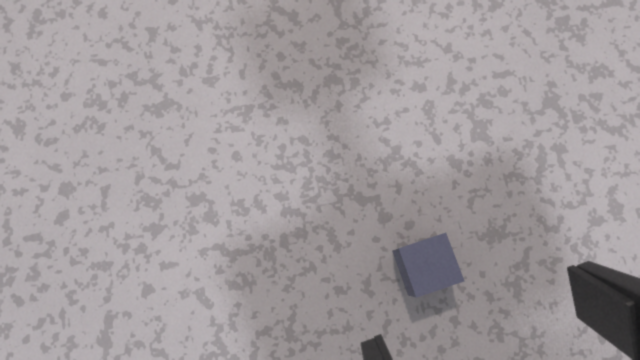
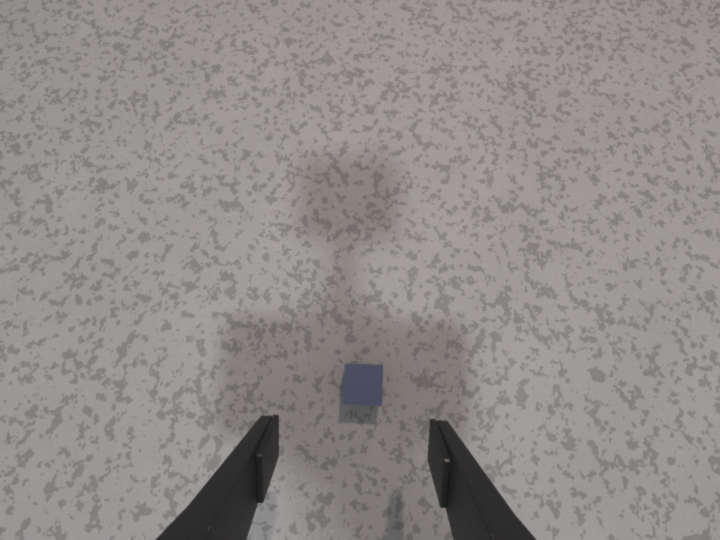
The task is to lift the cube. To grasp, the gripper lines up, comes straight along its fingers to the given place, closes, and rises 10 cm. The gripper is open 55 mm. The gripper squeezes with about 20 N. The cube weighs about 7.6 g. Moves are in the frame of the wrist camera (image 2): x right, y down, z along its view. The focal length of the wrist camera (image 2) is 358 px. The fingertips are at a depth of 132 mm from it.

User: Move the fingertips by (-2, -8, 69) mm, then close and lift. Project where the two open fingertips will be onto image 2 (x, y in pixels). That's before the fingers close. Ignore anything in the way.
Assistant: (302, 364) and (400, 367)

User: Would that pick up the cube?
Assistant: Yes

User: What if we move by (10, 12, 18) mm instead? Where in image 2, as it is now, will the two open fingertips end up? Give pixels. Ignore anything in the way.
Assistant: (312, 444) and (443, 448)

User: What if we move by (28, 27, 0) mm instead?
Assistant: (354, 509) and (503, 513)
